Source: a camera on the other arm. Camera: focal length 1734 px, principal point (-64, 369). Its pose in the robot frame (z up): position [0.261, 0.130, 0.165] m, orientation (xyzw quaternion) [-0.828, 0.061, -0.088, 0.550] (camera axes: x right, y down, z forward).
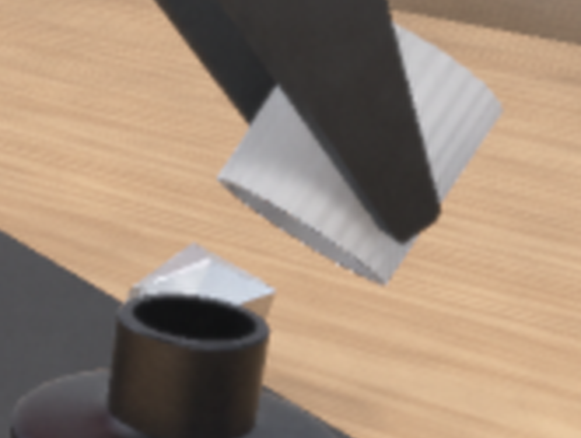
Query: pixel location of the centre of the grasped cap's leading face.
(300, 231)

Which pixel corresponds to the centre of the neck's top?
(194, 318)

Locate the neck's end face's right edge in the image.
(271, 329)

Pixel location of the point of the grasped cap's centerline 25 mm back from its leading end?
(411, 65)

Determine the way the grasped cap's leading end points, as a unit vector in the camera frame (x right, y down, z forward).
[-0.54, 0.84, 0.08]

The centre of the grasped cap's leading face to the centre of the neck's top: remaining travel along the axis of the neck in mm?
12.7 mm

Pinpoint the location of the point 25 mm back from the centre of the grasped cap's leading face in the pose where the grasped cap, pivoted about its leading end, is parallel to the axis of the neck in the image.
(332, 36)

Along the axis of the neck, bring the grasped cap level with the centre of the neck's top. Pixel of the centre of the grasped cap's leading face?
(285, 324)

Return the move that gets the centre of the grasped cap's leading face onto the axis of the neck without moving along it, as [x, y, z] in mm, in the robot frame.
[-11.8, 2.2, 0.0]

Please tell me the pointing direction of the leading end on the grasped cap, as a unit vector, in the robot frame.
[-0.52, -0.14, -0.84]

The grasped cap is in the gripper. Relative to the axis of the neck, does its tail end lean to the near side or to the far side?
Far side

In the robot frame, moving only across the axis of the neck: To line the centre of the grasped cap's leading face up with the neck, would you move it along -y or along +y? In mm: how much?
+y, 2.2 mm

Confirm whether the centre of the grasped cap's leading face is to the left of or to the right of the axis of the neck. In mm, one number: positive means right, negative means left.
11.7

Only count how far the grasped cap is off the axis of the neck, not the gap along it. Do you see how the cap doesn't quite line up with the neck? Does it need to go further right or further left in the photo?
It needs to go further left.

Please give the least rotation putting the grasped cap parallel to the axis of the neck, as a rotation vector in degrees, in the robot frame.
[9, -31, 0]

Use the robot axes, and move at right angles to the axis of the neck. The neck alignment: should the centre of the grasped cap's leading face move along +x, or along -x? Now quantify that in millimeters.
-x, 11.8 mm

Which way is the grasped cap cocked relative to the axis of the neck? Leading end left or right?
Left

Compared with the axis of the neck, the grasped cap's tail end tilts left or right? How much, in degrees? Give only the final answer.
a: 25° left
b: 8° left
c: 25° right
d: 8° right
c
